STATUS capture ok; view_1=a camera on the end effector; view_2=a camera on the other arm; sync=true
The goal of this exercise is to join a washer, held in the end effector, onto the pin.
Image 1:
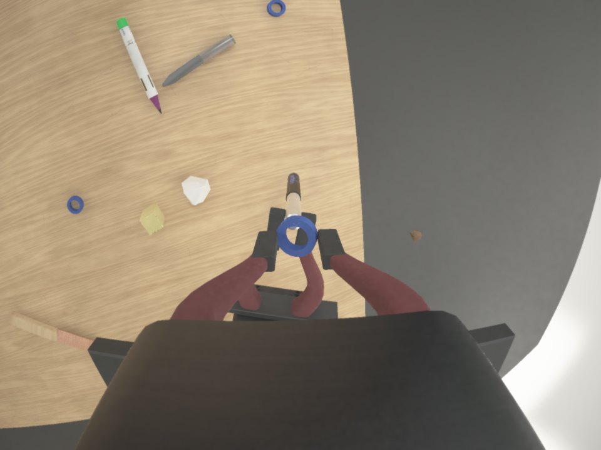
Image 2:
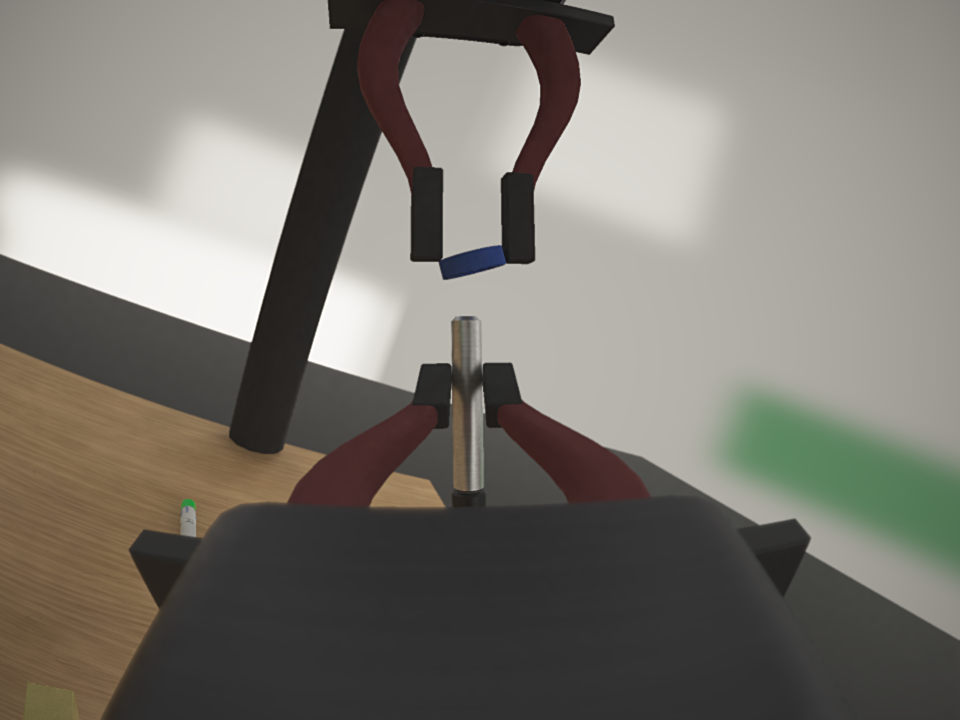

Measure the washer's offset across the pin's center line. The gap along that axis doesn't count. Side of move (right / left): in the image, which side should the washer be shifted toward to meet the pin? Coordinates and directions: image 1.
Left

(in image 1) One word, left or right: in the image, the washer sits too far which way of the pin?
right

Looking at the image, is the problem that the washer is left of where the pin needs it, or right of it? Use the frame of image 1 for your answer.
It's right of it.

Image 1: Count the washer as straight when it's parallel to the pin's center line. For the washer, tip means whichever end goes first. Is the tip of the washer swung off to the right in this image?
Yes.

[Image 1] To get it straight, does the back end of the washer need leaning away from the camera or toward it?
Toward the camera

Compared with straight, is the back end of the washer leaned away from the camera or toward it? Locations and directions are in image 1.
Away from the camera

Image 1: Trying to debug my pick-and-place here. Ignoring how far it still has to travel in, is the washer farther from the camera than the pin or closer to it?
Farther
